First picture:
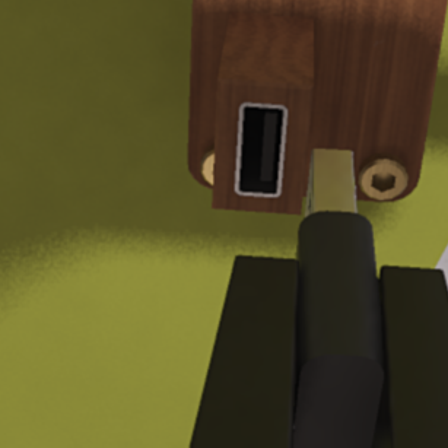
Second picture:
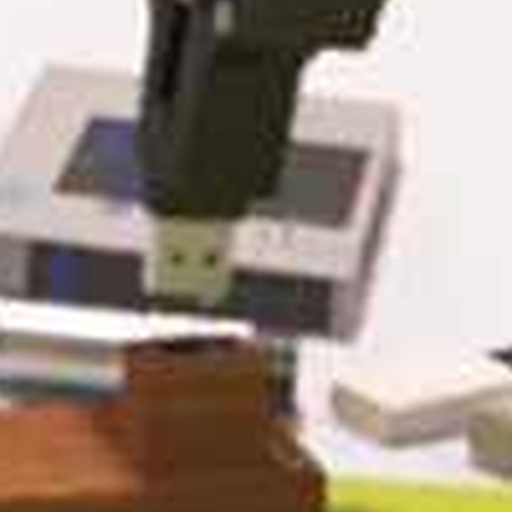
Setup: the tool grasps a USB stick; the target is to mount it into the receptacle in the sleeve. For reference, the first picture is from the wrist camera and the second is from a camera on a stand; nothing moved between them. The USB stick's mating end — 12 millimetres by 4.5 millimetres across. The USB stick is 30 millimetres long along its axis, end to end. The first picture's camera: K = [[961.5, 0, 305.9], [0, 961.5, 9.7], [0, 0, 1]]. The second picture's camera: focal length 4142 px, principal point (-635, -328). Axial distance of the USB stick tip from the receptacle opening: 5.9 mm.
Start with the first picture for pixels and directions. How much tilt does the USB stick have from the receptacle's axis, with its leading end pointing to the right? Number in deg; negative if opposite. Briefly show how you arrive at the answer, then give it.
Leading end at (327, 190)
20 mm back along its center line: (332, 329)
If it were straight, that would be at (329, 318)
The difference has a component of 4.2 px to the right
At about 10.55 px/mm, that's 4.2 / 10.55 = 0.4 mm
Its rear end leans asin(0.4 / 20) = 1° that way, so its leading end points to the left
Answer: -1
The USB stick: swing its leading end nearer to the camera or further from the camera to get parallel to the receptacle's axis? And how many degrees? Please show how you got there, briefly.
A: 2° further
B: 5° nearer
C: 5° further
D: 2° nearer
If it were straight, the USB stick would be seen about 36° from end-on
It's seen about 41° from end-on
Its rear end leans 41 - 36 = 5° further from the camera, so its leading end points nearer to the camera
Answer: C
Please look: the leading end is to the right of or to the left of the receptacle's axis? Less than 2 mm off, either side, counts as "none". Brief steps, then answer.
Leading end at (327, 190), receptacle at (260, 151)
Gap along the axis ≈ 5.9 mm
Pushed straight in, it lands at (326, 160)
Its miss has a component of 66.4 px to the right
Scale that way ≈ 8.44 px/mm
Offset = 66.4 / 8.44 = 7.9 mm
Answer: right
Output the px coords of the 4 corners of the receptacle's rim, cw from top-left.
(243, 105), (284, 108), (277, 194), (238, 191)
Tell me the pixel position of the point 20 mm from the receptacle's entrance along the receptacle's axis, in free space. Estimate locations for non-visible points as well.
(250, 265)
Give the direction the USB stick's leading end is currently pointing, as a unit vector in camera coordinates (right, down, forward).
[-0.01, -0.50, 0.87]
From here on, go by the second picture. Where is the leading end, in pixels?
(183, 290)
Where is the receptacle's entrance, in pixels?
(195, 346)
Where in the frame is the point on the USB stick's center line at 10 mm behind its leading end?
(192, 227)
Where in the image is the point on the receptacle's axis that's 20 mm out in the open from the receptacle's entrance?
(204, 220)
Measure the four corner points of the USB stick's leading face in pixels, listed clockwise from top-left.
(141, 283), (215, 286), (226, 296), (151, 293)
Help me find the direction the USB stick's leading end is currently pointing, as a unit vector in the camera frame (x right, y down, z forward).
[-0.09, 0.98, 0.18]
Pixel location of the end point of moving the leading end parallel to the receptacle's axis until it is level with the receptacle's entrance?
(181, 326)
